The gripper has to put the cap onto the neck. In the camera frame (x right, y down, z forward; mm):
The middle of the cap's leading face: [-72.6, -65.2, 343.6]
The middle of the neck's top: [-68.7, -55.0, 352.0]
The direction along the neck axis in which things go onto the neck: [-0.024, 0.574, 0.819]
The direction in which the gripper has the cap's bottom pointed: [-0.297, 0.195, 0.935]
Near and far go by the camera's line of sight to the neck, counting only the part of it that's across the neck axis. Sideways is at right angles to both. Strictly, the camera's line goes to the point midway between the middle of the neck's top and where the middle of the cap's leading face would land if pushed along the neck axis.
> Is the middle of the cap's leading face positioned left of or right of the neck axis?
Left
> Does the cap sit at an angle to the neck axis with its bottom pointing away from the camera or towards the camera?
Away
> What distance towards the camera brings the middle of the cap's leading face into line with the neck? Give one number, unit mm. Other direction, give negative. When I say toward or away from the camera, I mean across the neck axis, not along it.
+5
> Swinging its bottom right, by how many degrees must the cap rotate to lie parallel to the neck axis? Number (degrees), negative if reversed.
+9.9
